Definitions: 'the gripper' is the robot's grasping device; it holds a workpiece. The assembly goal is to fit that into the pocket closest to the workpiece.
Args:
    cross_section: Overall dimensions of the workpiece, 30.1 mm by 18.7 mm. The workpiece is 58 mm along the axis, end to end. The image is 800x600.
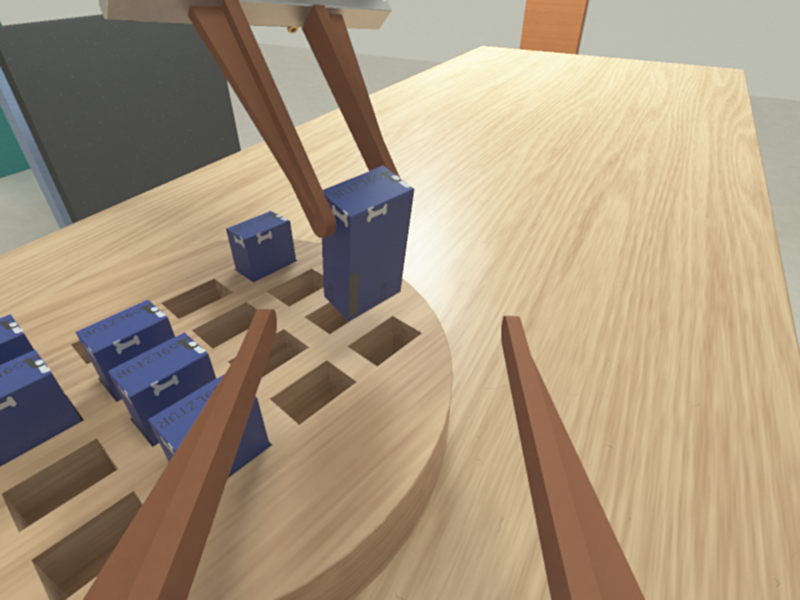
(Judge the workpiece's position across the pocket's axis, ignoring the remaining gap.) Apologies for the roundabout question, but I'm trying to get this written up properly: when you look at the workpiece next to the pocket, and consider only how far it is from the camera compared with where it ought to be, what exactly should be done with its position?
Move it closer to the camera
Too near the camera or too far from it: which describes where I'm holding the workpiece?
Too far from it.
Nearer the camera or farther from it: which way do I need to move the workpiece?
Nearer the camera.
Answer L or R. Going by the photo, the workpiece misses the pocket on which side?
L
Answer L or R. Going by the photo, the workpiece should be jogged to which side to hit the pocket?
R
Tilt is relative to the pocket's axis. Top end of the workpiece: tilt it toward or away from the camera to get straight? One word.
away
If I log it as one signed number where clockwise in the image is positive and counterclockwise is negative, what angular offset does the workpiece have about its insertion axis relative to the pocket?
6°
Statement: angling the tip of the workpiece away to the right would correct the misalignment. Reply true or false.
true
